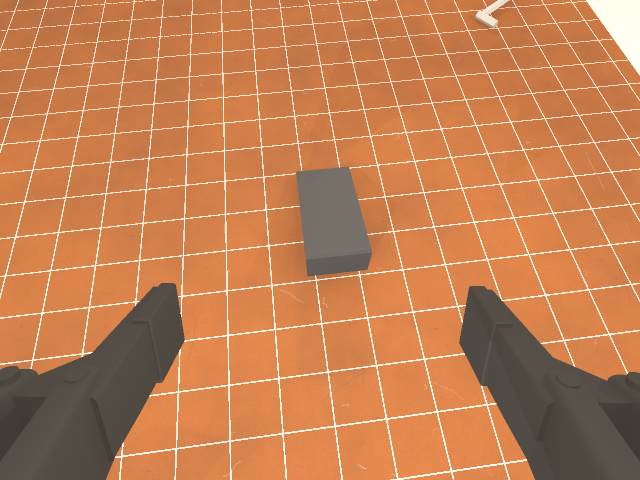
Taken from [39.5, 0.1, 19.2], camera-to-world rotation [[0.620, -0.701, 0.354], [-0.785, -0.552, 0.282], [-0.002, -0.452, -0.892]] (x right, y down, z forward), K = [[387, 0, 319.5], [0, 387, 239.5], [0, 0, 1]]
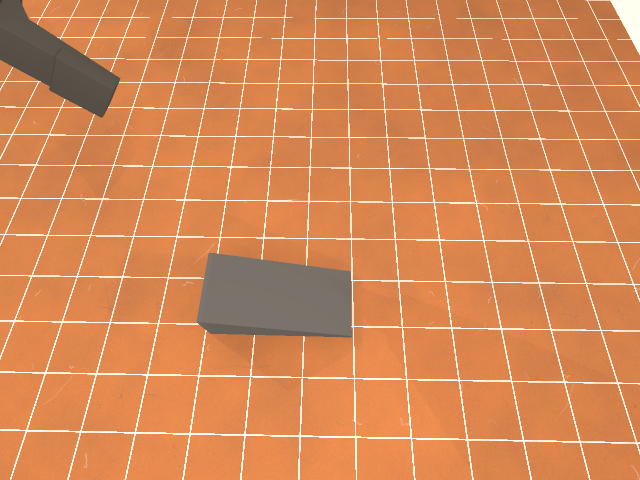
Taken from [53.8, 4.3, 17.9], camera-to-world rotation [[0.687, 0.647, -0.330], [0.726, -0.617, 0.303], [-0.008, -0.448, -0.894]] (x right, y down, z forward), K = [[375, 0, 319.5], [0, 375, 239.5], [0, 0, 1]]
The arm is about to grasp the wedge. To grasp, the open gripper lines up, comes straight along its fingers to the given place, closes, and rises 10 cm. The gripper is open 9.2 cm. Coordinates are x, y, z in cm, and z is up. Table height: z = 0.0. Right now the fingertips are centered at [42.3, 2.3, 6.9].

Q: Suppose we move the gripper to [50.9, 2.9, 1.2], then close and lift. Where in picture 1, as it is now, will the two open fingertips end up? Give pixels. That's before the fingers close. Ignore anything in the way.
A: [327, 212] and [497, 213]

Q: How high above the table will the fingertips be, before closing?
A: 1.2 cm

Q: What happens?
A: A finger hits the wedge on the way in.

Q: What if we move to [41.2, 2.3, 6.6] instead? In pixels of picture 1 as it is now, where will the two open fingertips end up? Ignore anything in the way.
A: [160, 339] and [445, 341]

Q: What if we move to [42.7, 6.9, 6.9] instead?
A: [105, 227] and [358, 229]

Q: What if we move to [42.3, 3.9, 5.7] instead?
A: [161, 294] and [413, 297]

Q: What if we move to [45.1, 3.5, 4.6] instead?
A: [229, 258] and [453, 260]

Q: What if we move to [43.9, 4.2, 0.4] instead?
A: [220, 301] and [403, 303]

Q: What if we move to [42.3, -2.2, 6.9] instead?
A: [285, 405] and [600, 408]
